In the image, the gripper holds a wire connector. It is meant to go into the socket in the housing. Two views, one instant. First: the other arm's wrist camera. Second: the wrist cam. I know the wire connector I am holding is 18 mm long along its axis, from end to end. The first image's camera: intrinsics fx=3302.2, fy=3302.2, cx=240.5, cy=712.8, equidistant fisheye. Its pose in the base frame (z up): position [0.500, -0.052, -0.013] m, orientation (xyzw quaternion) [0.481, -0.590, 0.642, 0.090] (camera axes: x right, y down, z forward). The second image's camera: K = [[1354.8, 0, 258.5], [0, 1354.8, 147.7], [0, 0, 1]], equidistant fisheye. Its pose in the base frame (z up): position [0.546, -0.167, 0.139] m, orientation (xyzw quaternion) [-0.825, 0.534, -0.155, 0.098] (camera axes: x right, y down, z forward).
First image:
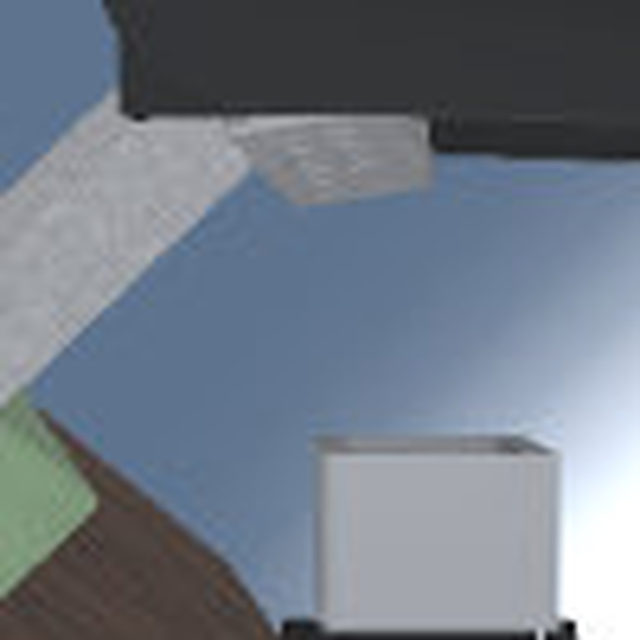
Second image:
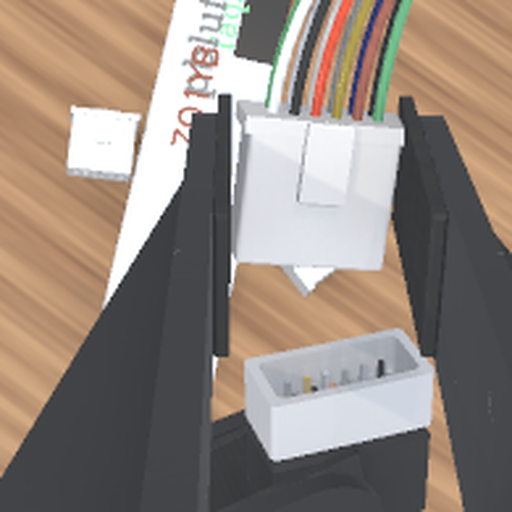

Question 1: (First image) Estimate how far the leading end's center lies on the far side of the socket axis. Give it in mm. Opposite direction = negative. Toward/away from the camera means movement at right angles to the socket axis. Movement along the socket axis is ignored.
-3
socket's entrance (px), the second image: (339, 366)

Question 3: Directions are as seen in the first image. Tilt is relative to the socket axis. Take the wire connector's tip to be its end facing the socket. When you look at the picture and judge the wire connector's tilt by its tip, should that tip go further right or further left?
The tip should go further left.
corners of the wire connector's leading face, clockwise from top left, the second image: (226, 241), (368, 250), (382, 272), (234, 263)
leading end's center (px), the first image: (335, 163)
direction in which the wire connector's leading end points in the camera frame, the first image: [0.12, 0.99, -0.06]
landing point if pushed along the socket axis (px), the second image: (303, 351)
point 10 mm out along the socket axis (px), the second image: (340, 297)
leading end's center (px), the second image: (303, 256)
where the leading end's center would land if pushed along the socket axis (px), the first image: (335, 446)

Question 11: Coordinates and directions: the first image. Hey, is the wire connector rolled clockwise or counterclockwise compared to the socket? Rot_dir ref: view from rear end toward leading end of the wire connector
clockwise

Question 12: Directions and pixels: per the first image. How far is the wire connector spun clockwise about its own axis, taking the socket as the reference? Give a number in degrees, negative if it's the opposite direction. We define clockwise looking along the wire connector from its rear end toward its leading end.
+11
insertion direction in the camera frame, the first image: [0.00, 0.99, 0.12]
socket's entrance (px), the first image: (429, 444)

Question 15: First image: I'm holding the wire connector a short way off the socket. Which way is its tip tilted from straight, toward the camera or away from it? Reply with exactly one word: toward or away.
toward

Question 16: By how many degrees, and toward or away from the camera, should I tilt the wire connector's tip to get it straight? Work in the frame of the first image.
11 degrees, away from the camera.

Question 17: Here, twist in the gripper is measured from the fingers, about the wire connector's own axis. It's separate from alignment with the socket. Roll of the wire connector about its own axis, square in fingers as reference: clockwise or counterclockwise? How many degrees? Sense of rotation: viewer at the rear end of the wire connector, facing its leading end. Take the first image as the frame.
counterclockwise, 8°
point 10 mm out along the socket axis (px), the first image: (430, 240)

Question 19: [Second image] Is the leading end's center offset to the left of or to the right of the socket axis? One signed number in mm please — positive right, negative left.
-4

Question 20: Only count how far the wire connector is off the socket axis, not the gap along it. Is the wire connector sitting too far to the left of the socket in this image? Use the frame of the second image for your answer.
Yes
